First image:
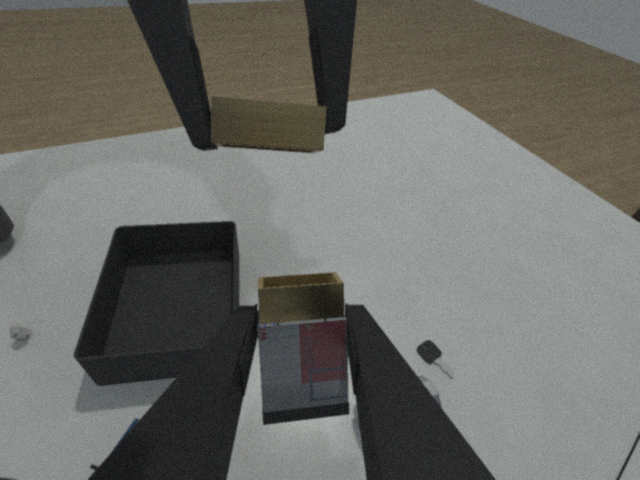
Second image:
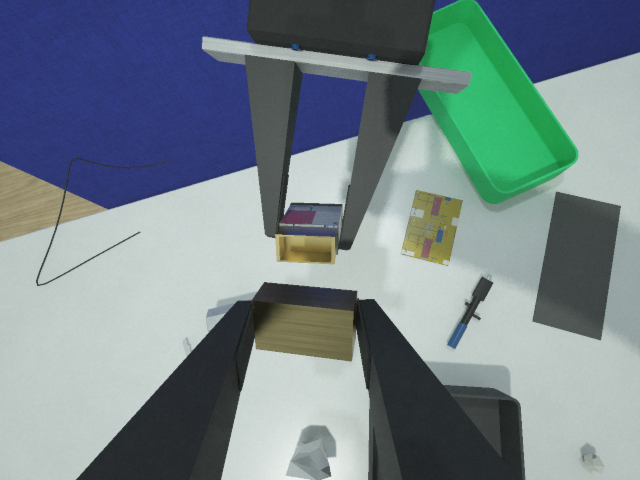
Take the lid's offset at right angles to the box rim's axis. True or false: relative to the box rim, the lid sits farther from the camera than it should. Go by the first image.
True

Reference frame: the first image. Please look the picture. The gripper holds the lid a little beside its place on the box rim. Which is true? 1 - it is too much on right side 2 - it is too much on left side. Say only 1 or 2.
2

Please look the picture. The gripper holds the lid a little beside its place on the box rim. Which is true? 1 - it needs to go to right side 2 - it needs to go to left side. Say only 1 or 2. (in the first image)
1

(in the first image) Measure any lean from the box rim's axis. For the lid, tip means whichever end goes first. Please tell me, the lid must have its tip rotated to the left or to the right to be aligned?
To the right.

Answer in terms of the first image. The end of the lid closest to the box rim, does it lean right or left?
It leans left.
